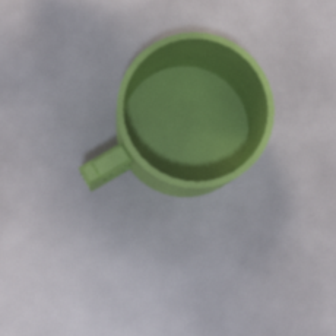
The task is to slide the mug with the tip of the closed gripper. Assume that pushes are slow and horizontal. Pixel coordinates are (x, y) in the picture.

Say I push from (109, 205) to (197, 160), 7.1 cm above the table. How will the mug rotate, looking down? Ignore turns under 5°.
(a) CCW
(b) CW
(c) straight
a
